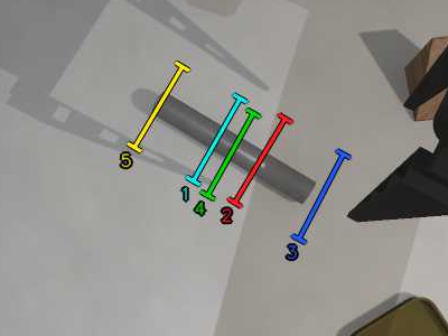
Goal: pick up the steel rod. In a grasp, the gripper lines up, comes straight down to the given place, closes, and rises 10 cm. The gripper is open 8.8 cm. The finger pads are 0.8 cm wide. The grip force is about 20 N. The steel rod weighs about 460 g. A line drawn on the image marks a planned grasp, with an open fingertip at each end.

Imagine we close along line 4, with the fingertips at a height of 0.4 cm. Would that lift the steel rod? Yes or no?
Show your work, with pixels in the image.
Open fingertips: (207, 195) and (253, 113)
Way in: clear.
The fingers overlap it by 1.8 cm from their tips.
Width at the pads: 2.2 cm
Once gripped, the pads press on it head-on.
Weight: about 460 g
Center of mass: (232, 147), 0.1 cm horizontally from the middle of where it's gripped
The pads can hold that.
Answer: Yes
